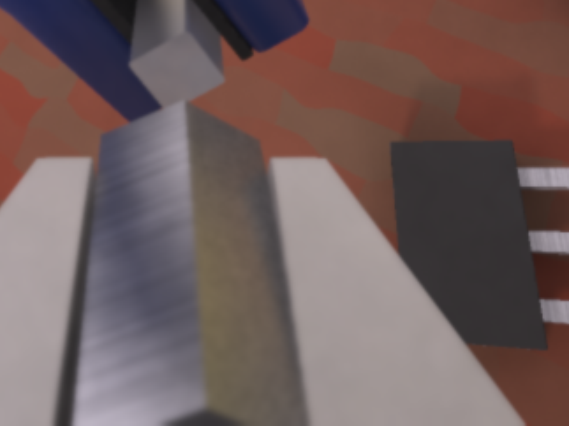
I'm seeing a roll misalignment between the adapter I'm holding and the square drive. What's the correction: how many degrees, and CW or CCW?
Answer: 8° CCW
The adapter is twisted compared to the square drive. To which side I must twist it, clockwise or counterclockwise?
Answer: Counterclockwise
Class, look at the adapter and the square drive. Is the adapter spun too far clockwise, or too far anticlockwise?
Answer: clockwise
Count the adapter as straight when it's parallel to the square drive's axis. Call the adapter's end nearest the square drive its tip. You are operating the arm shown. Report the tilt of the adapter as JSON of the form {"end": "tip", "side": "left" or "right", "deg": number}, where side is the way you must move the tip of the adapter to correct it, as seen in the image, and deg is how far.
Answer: {"end": "tip", "side": "right", "deg": 2}
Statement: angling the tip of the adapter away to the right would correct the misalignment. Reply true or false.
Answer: true
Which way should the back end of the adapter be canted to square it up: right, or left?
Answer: It should be canted left.
